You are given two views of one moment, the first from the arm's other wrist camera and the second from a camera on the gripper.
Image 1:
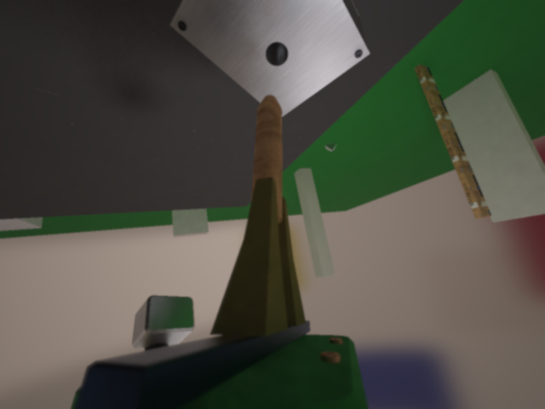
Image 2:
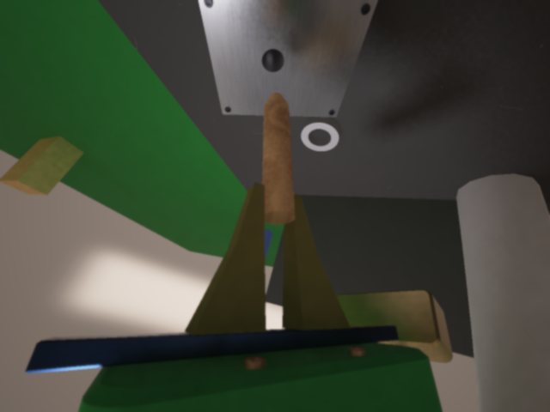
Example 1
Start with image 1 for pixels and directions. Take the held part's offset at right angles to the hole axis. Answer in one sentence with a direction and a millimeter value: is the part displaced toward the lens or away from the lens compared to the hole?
It is displaced 1.4 mm away from the lens.
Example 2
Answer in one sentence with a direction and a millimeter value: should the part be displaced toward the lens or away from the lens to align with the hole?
It should be displaced 1.4 mm toward the lens.
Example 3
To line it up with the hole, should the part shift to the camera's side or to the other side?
the camera's side
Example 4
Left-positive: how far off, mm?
3.7 mm
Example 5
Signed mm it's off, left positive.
3.7 mm
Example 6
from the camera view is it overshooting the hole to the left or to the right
to the left
